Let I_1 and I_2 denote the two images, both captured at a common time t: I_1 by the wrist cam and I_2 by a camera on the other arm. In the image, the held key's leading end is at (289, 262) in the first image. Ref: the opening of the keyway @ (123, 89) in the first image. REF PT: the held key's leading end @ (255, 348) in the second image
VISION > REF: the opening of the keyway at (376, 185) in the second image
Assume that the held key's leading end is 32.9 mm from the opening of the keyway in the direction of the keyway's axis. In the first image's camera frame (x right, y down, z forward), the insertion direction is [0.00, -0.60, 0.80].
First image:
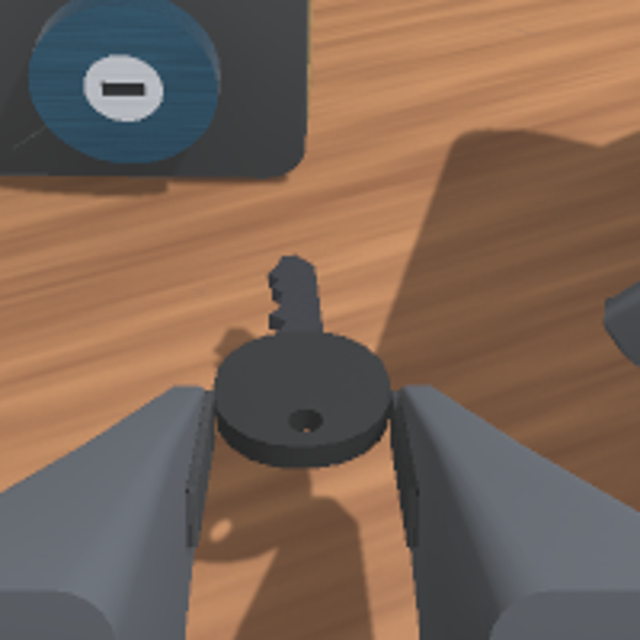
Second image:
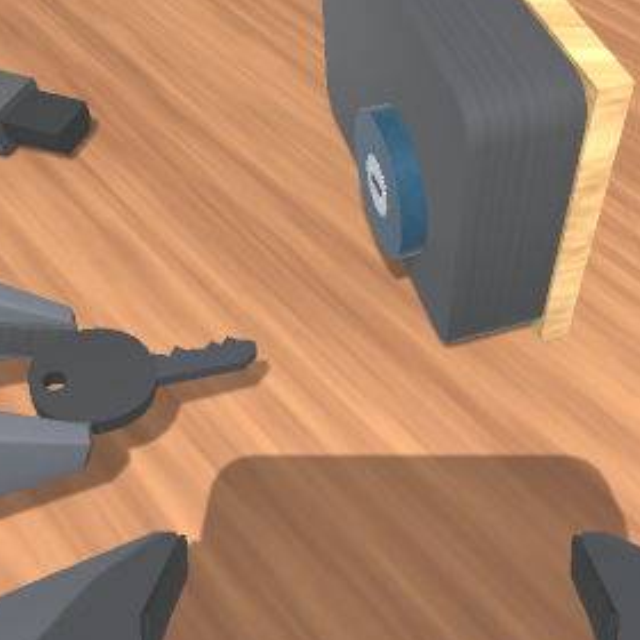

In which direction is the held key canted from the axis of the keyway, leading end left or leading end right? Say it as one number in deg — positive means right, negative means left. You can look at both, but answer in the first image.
-2
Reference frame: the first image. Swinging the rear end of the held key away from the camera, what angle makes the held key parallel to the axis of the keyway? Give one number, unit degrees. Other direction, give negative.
10
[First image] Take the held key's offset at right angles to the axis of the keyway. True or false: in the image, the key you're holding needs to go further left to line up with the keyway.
True
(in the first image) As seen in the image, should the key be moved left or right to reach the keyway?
Left
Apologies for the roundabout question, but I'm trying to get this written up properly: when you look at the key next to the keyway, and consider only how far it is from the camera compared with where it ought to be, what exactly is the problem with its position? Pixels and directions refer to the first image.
It's too far from the camera
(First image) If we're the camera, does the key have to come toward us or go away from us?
toward us
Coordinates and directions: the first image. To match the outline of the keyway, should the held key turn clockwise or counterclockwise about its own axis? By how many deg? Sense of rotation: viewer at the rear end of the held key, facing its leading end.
clockwise, 1°
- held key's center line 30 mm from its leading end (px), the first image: (302, 399)
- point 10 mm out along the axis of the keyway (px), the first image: (115, 124)
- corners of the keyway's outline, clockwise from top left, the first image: (101, 82), (144, 82), (145, 95), (102, 95)
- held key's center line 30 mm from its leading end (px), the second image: (89, 380)
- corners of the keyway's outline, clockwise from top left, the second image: (371, 169), (382, 192), (382, 201), (371, 179)
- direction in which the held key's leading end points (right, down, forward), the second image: [0.92, -0.18, 0.36]
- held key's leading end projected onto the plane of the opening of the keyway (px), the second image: (421, 306)
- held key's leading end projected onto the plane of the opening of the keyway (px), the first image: (291, 128)
